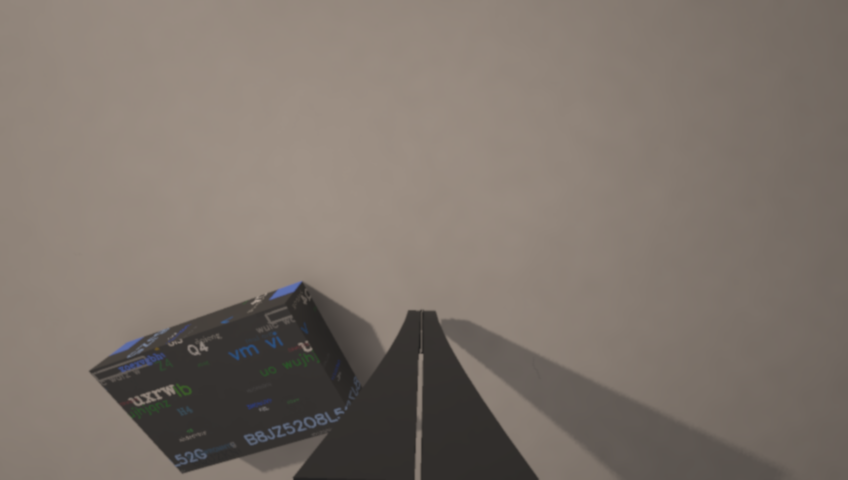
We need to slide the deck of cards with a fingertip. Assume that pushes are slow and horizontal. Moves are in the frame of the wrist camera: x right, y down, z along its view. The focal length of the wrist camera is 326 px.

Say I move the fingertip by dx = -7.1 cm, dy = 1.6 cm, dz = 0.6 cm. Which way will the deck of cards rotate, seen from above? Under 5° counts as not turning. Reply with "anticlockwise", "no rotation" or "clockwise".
anticlockwise
